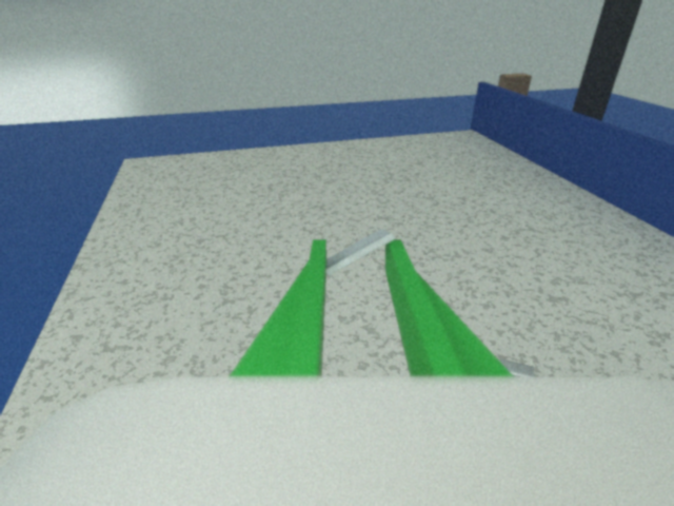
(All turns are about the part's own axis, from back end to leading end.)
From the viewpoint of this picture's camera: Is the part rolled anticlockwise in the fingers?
Yes

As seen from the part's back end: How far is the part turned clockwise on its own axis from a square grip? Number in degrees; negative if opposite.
-29
